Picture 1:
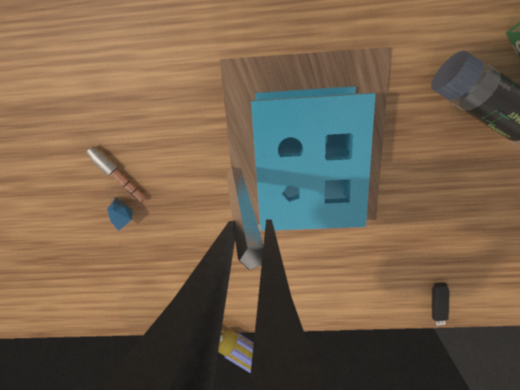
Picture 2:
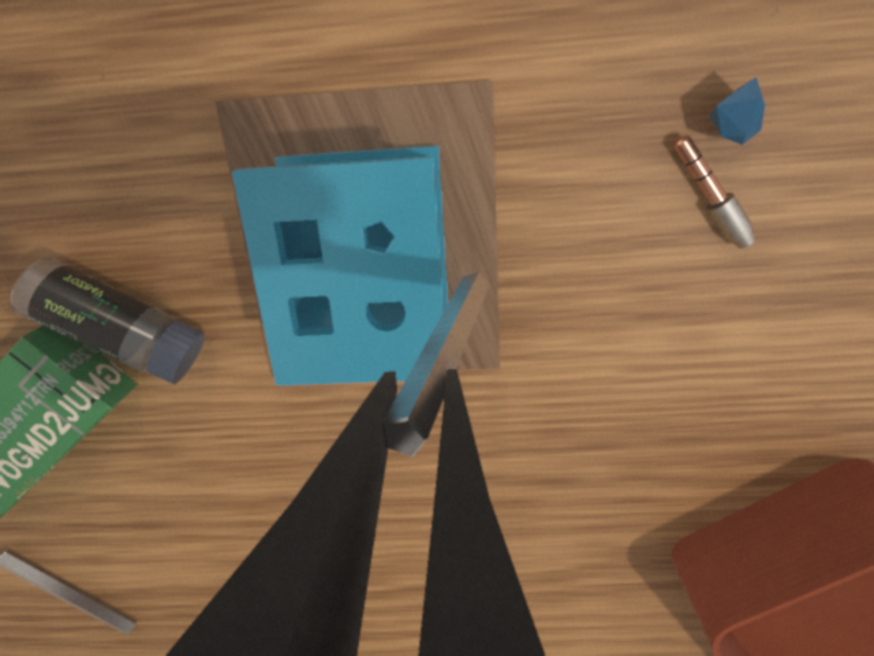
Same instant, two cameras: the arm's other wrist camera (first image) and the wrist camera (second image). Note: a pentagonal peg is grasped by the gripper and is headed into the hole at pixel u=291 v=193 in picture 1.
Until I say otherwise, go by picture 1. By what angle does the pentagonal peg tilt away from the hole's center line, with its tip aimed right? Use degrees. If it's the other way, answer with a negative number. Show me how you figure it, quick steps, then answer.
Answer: Tip at (234, 173)
50 mm back along its center line: (243, 211)
If it were straight, that would be at (220, 215)
The difference has a component of 22.3 px right
At about 2.48 px/mm, that's 22.3 / 2.48 = 9.0 mm
Its back end leans asin(9.0 / 50) = 10° that way, so its tip points left
=> -10
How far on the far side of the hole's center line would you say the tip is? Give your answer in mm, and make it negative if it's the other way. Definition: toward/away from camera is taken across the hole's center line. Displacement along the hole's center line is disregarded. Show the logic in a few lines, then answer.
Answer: Picture 1: tip at (234, 173), hole at (291, 193)
Picture 2: tip at (475, 284), hole at (377, 238)
Let g be the gap along the axis, d the offset away from picture 1's camera, and s the offset to the right in picture 1
s ≈ -32.7 mm
In picture 1 it looks -14.7 mm out along the axis: 0.4 g + 0.89 d + 0.21 s = -14.7
In picture 2 it looks -4.1 mm out along the axis: 0.28 g - 0.85 d + 0.45 s = -4.1
Solving: g = 4.7 mm, d = -10.9 mm
=> -10.9
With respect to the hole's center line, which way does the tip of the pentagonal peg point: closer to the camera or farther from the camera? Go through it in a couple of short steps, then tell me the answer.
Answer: If it were straight, the pentagonal peg would be seen about 21° from end-on
It's seen about 18° from end-on
Its back end leans 21 - 18 = 3° closer to the camera, so its tip points farther from the camera
=> farther
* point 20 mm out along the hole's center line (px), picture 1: (293, 208)
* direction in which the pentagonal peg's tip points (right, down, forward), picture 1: [-0.14, -0.36, 0.92]
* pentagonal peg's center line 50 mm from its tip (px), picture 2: (442, 354)
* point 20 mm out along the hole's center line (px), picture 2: (367, 255)
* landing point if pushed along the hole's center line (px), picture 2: (475, 279)
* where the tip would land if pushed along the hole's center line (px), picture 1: (235, 170)
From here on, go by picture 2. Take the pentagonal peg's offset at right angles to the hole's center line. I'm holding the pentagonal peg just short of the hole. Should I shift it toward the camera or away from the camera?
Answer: I should shift it toward the camera.
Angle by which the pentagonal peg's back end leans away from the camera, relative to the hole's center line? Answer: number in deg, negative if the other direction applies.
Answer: 4
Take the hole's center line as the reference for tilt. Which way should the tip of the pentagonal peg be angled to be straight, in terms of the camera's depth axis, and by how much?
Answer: Away from the camera, 4°
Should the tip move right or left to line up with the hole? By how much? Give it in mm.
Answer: left, 33.9 mm
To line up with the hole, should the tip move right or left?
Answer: left
